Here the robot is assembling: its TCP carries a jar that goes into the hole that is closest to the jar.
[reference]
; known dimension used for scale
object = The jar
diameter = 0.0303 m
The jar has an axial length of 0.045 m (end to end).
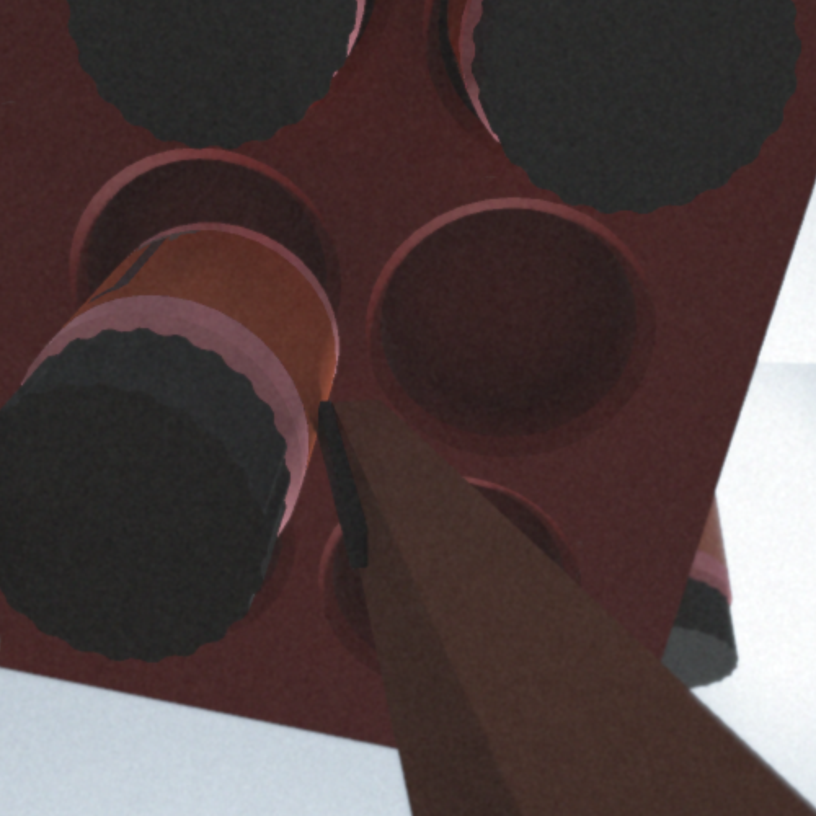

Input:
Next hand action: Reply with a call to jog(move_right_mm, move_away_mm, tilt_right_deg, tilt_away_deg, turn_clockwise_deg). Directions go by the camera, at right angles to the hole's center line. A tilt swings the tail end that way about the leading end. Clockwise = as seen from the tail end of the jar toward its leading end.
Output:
jog(-4.5, -0.8, 5, -1, 0)
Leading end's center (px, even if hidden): (221, 331)
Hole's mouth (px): (202, 281)
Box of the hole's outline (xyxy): [83, 162, 325, 391]
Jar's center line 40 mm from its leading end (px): (125, 500)
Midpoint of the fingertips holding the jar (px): (160, 426)
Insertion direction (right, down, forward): [0.14, -0.32, 0.94]
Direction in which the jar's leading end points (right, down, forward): [0.24, -0.31, 0.92]
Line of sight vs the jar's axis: 27 deg
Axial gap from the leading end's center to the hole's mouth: 11.7 mm
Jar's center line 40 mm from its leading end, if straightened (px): (165, 505)
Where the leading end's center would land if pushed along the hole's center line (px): (232, 297)
